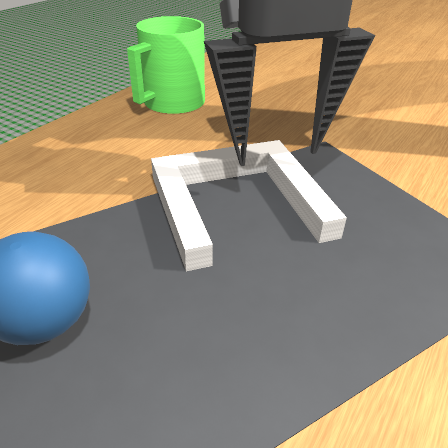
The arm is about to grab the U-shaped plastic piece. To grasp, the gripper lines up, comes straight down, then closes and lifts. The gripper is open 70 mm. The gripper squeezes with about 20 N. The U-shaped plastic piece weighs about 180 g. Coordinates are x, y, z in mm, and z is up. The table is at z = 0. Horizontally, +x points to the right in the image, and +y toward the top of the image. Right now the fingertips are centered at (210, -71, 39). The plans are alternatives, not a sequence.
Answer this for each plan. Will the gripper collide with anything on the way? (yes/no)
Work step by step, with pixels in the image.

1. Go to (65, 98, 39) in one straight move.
Path of the gripper's tip: (278, 158) to (149, 87)
Height above the table: 39 mm to 39 mm
After 214 mm, a finger hits the mug at (180, 34).
Answer: yes

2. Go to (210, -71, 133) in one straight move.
Path of the gripper's tip: (278, 158) to (289, 56)
Height above the table: 39 mm to 133 mm
Nothing is in the way.
Answer: no

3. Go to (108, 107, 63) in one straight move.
Path of the gripper's tip: (278, 158) to (183, 65)
Height above the table: 39 mm to 63 mm
Nothing is in the way.
Answer: no

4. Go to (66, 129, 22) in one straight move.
Path of the gripper's tip: (278, 158) to (154, 90)
Height above the table: 39 mm to 22 mm
After 207 mm, a finger hits the mug at (134, 50).
Answer: yes

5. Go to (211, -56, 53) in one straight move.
Path of the gripper's tip: (278, 158) to (279, 137)
Height above the table: 39 mm to 53 mm
Nothing is in the way.
Answer: no
